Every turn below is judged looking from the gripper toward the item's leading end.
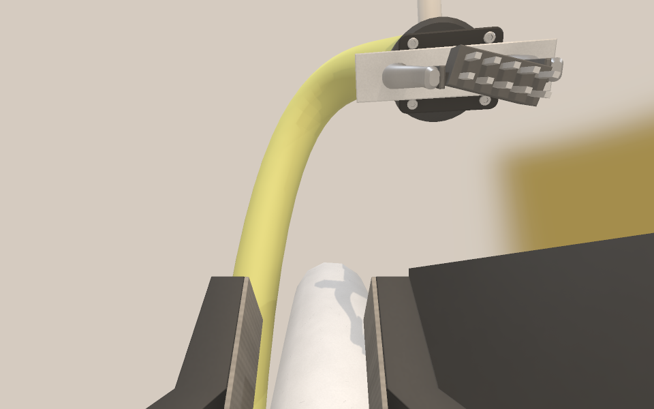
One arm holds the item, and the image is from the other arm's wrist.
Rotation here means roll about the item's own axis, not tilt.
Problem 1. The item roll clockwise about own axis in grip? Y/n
no

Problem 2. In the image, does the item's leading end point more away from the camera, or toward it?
toward

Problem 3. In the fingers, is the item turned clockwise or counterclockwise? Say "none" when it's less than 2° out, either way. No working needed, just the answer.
counterclockwise
